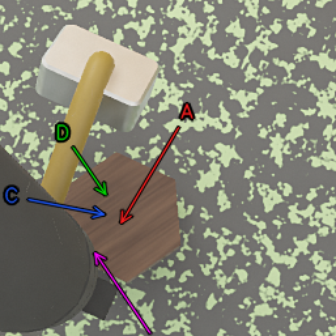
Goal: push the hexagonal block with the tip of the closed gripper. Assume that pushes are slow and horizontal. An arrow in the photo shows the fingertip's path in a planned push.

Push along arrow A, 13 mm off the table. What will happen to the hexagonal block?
It slides along with almost no turn.
